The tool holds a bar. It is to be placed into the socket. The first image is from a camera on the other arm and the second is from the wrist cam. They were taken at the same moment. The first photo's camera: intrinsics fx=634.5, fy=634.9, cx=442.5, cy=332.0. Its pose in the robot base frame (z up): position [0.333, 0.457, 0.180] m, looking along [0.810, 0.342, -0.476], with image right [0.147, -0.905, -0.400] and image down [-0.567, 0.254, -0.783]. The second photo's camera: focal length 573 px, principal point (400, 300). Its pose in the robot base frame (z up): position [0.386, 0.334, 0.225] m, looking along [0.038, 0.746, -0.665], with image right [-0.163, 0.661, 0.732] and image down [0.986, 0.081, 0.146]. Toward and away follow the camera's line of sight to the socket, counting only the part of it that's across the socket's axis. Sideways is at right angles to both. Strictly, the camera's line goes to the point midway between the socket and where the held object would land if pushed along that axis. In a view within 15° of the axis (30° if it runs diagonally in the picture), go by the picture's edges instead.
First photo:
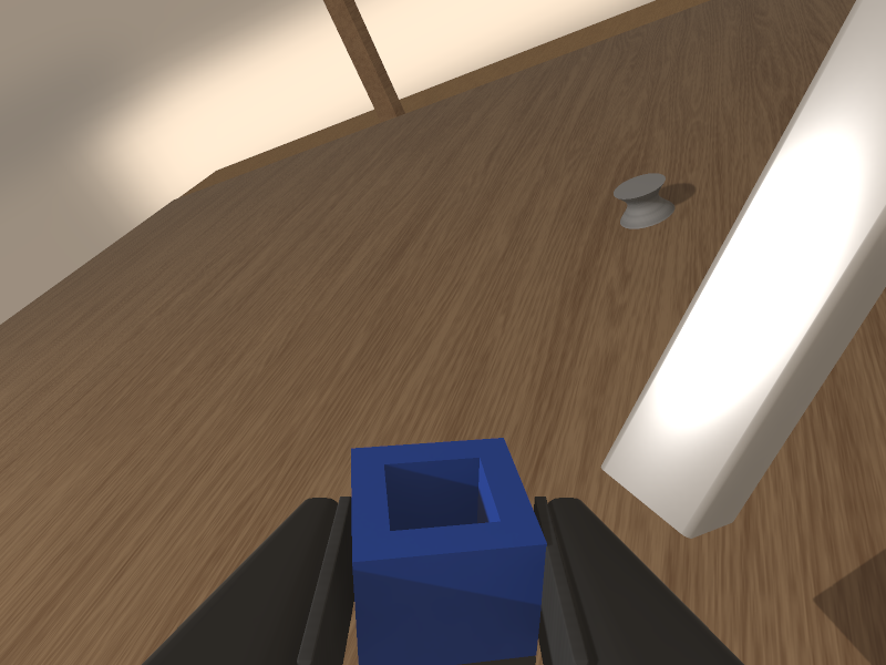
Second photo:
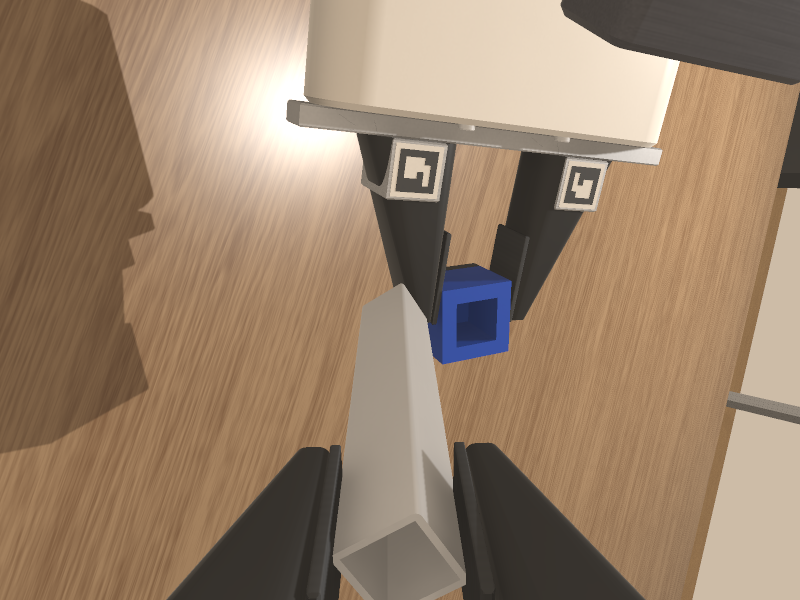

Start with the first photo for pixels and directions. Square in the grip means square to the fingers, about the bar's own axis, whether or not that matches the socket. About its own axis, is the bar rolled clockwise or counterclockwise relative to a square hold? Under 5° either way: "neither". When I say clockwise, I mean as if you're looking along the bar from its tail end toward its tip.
Counterclockwise
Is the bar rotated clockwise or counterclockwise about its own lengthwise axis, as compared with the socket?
Counterclockwise
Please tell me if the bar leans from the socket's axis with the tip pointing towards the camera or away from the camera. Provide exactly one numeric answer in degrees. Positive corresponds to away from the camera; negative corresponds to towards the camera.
-9
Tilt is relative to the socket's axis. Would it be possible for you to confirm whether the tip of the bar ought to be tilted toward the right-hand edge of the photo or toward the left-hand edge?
It ought to be tilted toward the right-hand edge.
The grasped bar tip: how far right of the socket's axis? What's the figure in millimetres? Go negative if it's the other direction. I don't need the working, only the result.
32
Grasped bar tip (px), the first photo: (667, 493)
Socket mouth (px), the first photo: (438, 491)
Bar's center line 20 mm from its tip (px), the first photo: (740, 371)
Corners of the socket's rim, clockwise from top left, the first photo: (384, 464), (479, 457), (500, 521), (390, 531)
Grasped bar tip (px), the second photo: (394, 314)
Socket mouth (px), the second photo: (477, 322)
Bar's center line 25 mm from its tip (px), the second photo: (395, 348)
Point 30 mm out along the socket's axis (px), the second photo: (528, 356)
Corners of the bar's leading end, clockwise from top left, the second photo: (360, 307), (402, 282), (428, 321), (387, 344)
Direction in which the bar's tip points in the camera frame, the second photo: [-0.02, -0.34, 0.94]
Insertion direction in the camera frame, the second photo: [-0.38, -0.29, 0.88]
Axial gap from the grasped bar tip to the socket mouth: 4 mm
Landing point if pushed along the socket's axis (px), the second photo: (390, 310)
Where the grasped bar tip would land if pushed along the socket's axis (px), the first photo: (663, 514)
